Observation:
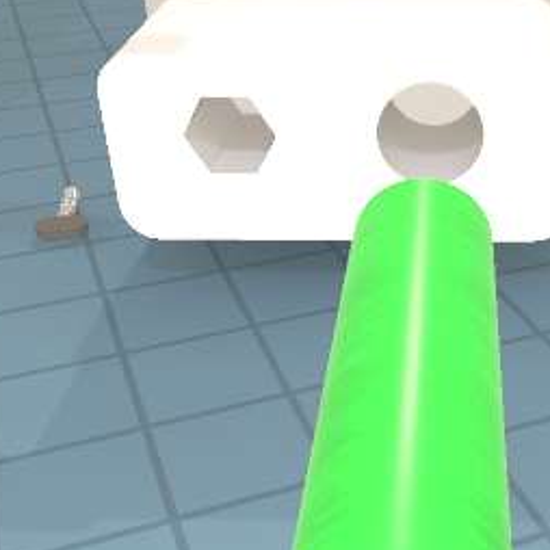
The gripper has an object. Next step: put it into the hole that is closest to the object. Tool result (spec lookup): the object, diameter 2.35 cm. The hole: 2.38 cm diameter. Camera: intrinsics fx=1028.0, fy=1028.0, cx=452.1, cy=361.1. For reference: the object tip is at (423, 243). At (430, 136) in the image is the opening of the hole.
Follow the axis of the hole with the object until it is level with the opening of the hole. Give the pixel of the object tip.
(431, 116)

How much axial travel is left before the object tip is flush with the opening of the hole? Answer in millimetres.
62 mm

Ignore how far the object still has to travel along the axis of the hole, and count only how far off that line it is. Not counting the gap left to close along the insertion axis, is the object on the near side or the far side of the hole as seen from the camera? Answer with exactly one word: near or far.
near

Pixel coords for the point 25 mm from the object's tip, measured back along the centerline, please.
(418, 319)

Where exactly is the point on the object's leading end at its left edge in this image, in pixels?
(353, 238)

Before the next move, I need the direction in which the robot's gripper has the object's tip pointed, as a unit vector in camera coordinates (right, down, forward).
[0.01, -0.55, 0.84]

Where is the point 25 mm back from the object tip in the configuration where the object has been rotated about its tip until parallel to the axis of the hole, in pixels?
(418, 319)

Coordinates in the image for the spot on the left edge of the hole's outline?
(376, 133)
